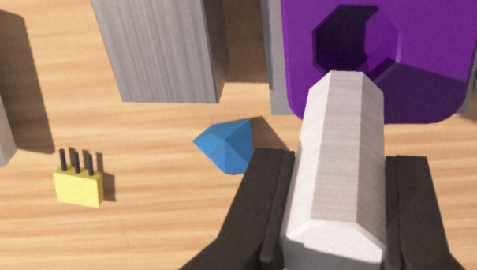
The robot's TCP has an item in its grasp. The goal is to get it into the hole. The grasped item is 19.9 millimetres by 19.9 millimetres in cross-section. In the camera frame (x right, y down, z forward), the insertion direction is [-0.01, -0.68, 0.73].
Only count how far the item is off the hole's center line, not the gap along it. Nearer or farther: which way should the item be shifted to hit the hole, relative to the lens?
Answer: Nearer
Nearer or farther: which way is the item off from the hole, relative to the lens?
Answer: Farther
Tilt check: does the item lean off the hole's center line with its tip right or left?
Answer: Right
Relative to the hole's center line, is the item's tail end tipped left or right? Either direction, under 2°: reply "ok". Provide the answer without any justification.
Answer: Left
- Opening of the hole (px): (356, 48)
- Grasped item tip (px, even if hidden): (345, 102)
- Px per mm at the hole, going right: 3.7
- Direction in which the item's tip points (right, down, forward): [0.08, -0.68, 0.73]
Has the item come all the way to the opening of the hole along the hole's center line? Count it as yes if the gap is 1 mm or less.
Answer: No
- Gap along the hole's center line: 9.7 mm
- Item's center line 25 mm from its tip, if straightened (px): (350, 160)
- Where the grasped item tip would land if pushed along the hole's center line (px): (344, 84)
